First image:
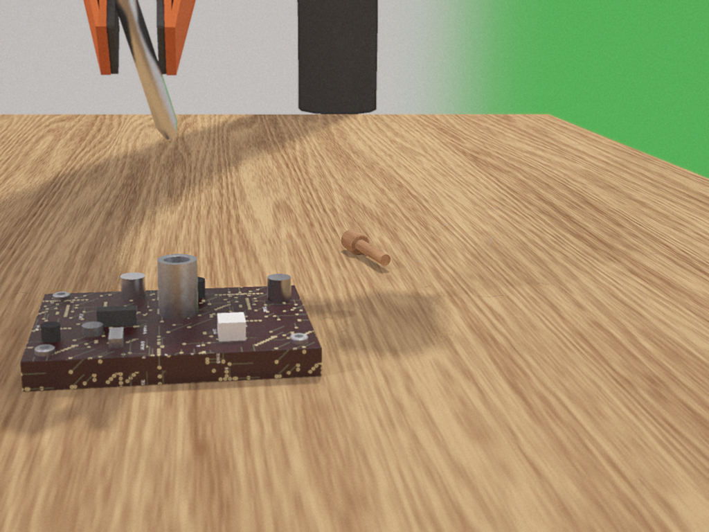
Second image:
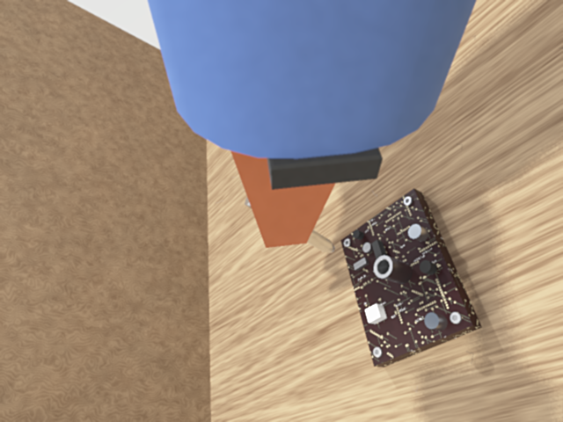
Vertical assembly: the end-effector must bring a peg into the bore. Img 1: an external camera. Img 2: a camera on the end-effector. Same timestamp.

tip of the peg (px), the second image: [332, 249]
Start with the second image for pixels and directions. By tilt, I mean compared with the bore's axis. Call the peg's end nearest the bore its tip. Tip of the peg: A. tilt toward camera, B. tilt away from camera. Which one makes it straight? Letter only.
B
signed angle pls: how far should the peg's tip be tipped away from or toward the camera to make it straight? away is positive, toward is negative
+11°
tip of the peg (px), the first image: [171, 137]
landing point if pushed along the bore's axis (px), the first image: [174, 259]
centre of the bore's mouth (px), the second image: [383, 266]
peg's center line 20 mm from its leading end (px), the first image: [148, 67]
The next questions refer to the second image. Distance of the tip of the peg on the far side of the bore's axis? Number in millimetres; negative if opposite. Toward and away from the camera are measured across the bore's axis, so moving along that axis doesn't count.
+0.4
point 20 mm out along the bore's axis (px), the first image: [175, 191]
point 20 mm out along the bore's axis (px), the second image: [355, 258]
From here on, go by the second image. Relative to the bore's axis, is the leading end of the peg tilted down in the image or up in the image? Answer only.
down
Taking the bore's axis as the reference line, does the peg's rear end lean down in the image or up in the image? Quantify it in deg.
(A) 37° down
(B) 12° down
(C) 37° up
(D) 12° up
D
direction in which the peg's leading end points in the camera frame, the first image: [0.26, 0.91, 0.31]
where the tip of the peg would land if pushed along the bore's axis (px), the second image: [382, 265]
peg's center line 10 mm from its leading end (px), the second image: [315, 239]
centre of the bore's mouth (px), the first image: [177, 259]
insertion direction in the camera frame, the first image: [-0.02, 0.96, 0.27]
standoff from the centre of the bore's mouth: 35.2 mm
